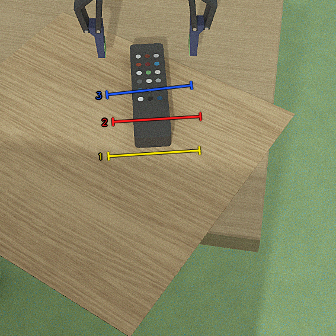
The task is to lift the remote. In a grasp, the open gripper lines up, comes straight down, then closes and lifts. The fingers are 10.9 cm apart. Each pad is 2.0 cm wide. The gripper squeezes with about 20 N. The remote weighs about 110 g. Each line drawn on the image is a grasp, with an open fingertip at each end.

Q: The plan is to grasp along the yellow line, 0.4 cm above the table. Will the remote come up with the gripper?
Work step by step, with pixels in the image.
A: Open fingertips: (108, 156) and (199, 150)
Way in: clear.
Between the pads: nothing. They close 0.3 cm to the side of it.
Answer: No.
